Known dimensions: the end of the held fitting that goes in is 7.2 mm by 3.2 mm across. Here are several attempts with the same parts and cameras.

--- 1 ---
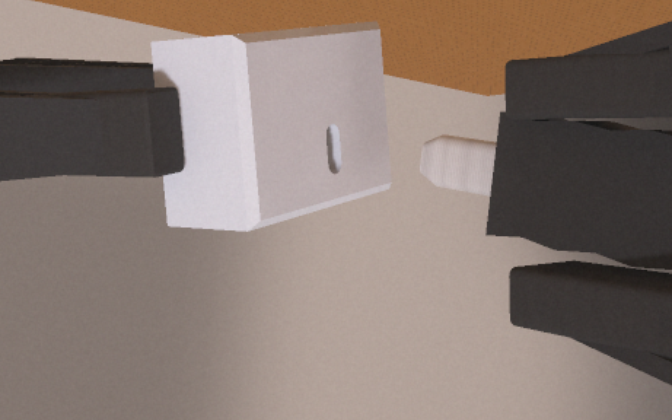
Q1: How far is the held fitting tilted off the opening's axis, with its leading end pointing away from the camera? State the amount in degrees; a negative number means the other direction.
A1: 4

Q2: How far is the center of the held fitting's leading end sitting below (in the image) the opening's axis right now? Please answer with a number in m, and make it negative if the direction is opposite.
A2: 0.001

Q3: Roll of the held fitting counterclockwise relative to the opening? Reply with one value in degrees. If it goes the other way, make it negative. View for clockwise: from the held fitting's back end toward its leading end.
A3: -7

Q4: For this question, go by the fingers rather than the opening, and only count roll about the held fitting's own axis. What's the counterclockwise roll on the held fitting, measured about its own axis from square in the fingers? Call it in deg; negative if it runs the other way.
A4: -2
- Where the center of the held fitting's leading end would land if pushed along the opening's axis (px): [331, 157]
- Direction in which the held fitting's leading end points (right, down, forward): [-0.66, -0.13, 0.74]
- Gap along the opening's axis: 0.016 m

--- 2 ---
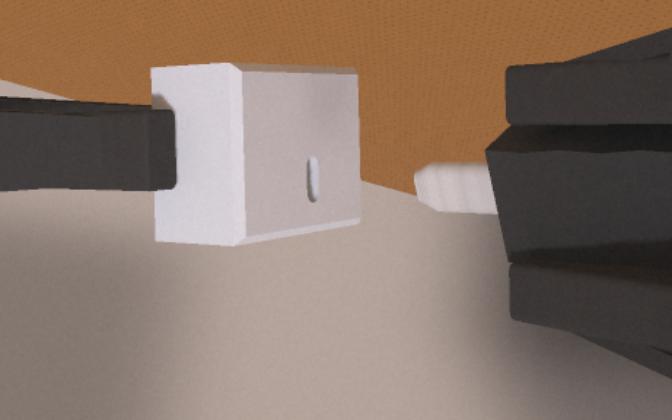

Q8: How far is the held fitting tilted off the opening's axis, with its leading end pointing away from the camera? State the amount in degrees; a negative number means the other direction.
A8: 3

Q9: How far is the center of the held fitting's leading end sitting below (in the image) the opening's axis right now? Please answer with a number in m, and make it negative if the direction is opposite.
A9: 0.001

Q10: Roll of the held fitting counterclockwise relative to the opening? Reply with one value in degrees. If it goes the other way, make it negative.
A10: 22

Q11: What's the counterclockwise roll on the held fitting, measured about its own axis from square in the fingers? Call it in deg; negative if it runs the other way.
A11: 22
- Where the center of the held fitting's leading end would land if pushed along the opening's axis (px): [271, 183]
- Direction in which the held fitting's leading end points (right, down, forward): [-0.72, 0.01, 0.69]
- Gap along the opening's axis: 0.024 m

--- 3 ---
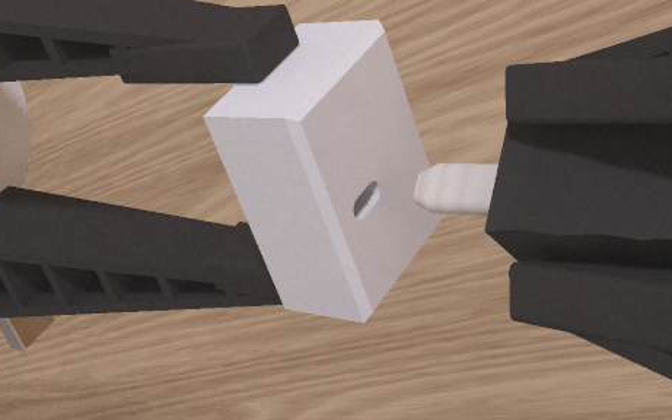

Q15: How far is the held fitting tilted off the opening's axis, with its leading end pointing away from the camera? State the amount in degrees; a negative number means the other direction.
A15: -1

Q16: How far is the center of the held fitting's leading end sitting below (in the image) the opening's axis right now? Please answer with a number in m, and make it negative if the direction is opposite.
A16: -0.002

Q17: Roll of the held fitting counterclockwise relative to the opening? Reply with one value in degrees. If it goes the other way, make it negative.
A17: 30

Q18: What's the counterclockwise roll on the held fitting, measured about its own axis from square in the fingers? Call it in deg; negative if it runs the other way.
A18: -27
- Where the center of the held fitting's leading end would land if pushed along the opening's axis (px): [351, 182]
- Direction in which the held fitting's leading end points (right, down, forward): [-0.72, 0.01, 0.69]
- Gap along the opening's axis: 0.011 m

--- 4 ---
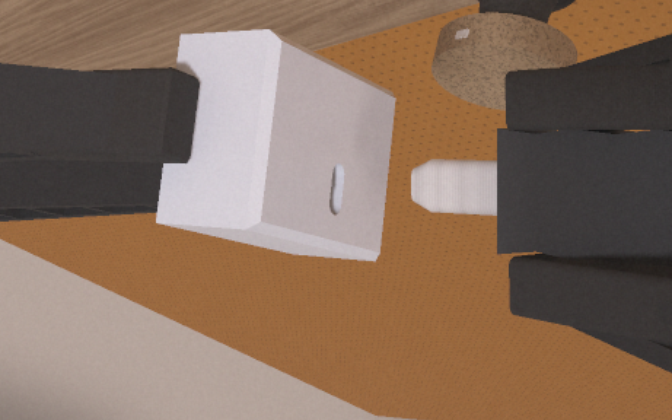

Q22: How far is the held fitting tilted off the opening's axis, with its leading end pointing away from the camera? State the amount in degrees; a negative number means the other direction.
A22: 0

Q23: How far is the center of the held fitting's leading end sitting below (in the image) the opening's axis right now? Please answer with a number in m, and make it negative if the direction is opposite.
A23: -0.001

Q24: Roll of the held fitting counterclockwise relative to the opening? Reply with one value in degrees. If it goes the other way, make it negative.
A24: 13

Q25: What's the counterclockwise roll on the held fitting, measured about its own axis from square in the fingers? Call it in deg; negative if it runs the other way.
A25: 0
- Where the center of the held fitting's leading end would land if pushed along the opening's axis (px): [335, 181]
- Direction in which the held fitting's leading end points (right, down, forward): [-0.77, -0.01, 0.63]
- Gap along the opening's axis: 0.012 m

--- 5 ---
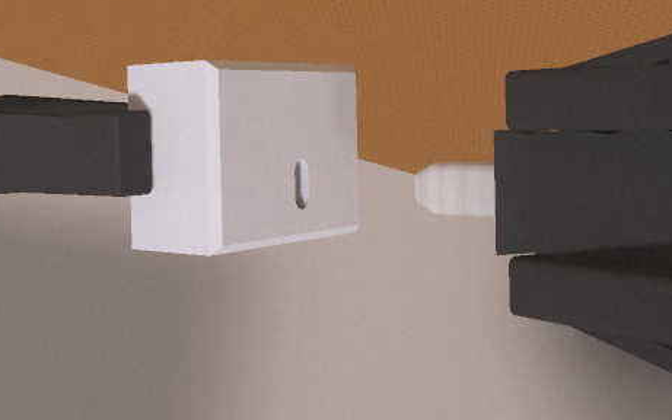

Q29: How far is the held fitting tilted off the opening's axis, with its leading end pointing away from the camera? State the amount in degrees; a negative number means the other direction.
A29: 0

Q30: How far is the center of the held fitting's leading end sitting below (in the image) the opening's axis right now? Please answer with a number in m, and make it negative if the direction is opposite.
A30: 0.000

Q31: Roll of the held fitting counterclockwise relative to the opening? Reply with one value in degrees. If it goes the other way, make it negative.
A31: 0

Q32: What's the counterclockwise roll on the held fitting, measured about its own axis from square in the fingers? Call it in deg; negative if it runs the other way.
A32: 0
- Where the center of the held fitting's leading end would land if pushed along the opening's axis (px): [301, 184]
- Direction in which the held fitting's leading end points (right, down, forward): [-0.72, 0.01, 0.69]
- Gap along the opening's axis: 0.020 m

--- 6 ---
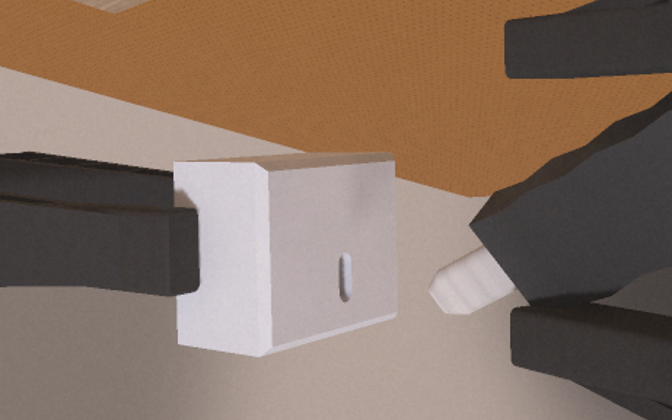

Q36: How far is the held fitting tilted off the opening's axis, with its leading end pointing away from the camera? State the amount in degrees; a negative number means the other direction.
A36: 9

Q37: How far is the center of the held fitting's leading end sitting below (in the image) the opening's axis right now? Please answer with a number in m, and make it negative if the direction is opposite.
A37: 0.002

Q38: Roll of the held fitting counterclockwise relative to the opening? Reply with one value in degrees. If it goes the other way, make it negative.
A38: 21

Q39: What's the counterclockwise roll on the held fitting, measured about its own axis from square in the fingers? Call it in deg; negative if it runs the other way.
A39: 22
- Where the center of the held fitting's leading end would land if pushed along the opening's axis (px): [328, 288]
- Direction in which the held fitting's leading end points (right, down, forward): [-0.59, 0.49, 0.64]
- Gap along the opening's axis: 0.018 m

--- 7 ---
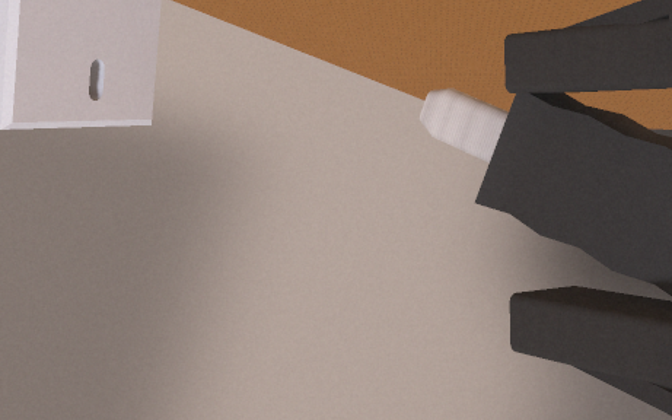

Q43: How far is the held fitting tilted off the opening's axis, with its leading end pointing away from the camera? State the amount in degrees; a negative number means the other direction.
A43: -1

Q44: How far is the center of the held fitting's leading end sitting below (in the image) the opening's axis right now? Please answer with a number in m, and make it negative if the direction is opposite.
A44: -0.003

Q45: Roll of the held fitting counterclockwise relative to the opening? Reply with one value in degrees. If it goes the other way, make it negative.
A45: 0

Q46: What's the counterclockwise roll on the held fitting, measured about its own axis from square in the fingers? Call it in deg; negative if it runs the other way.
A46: 0
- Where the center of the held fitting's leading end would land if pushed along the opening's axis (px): [91, 62]
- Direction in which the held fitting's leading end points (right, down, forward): [-0.67, -0.38, 0.63]
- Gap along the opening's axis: 0.068 m

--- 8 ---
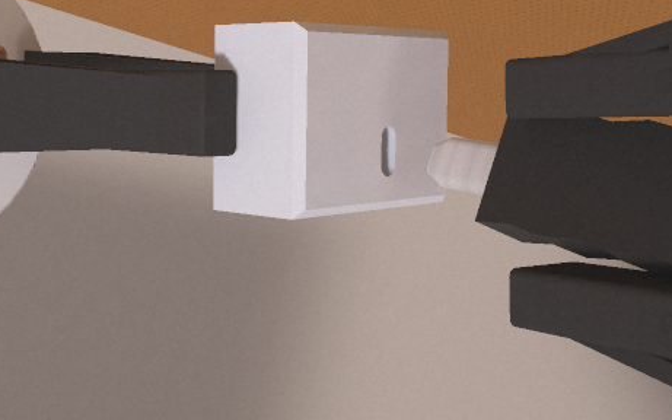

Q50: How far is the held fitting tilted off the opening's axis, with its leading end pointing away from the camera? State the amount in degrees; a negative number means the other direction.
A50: 7

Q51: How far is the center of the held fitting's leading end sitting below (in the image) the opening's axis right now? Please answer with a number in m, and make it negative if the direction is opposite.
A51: 0.001

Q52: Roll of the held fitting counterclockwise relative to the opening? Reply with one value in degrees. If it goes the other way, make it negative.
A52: -19

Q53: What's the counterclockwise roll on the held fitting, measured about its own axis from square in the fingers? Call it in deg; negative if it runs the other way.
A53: -20
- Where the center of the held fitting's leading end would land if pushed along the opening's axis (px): [377, 155]
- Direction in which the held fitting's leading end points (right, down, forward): [-0.57, -0.12, 0.81]
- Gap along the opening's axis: 0.010 m
